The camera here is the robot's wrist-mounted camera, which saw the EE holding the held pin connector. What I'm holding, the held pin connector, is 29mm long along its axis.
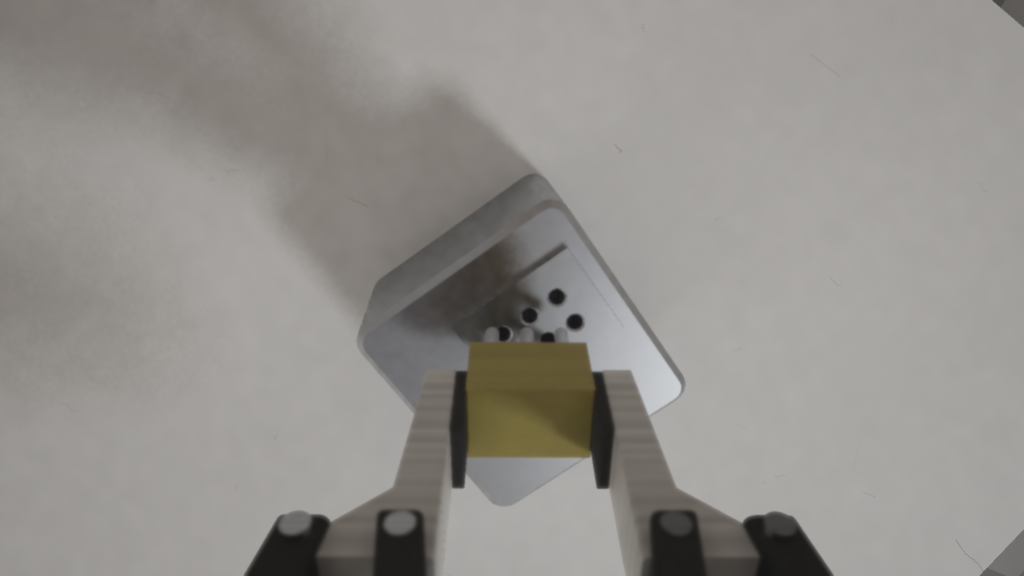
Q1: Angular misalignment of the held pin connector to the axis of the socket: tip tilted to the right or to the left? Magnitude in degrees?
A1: 6.3° right
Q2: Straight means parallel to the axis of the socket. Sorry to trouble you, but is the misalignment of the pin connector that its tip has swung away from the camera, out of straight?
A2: No
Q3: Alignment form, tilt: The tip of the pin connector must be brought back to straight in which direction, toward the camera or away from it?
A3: The tip must be brought back 7.2° away from the camera.
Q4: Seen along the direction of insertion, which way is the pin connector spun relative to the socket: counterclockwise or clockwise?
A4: It's spun clockwise.
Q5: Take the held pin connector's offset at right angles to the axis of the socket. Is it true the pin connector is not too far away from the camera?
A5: No
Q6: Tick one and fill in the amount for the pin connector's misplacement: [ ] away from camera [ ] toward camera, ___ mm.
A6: Away from camera, 1.2 mm
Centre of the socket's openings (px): [539, 328]
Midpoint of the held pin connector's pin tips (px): [526, 347]
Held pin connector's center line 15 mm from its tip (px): [527, 384]
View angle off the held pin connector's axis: 32.1°
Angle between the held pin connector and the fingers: 0.0°
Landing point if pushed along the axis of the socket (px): [523, 337]
